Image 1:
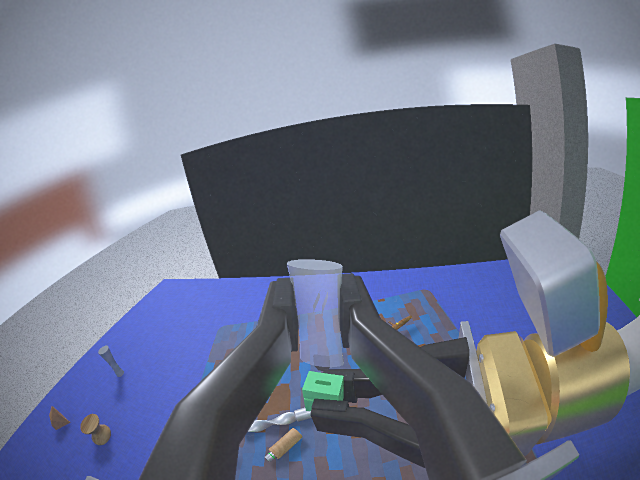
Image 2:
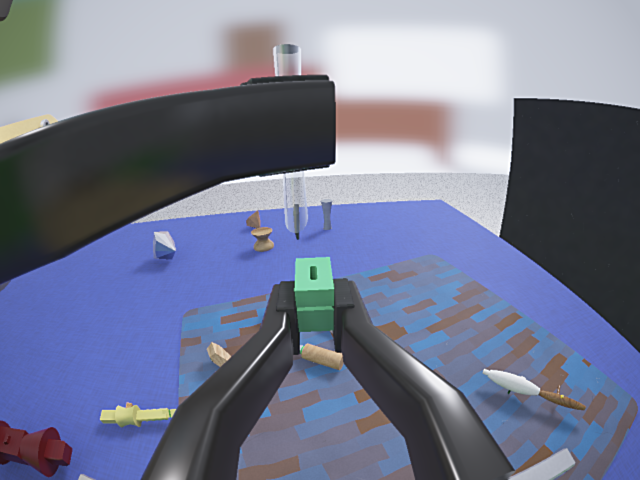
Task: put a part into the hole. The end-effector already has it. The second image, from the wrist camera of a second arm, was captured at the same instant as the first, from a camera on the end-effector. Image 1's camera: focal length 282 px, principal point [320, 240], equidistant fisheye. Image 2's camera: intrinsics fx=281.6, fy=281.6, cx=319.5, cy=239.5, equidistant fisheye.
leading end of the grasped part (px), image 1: [322, 370]
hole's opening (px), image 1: [323, 382]
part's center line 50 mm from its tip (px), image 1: [315, 284]
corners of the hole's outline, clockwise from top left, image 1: [315, 379], [331, 382], [330, 385], [314, 383]
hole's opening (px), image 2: [313, 272]
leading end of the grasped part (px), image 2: [298, 236]
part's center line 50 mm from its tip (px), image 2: [288, 79]
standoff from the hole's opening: 16.8 mm
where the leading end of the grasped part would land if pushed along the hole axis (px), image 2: [301, 275]
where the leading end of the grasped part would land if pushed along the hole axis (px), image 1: [323, 389]

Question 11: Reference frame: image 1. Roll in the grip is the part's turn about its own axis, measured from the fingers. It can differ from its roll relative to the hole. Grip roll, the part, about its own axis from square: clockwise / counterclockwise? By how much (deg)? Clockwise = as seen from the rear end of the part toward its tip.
clockwise, 17°

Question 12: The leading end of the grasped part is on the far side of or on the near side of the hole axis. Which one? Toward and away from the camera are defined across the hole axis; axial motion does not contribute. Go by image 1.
near side

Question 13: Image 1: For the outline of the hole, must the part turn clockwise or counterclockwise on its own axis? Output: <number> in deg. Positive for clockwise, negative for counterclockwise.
0
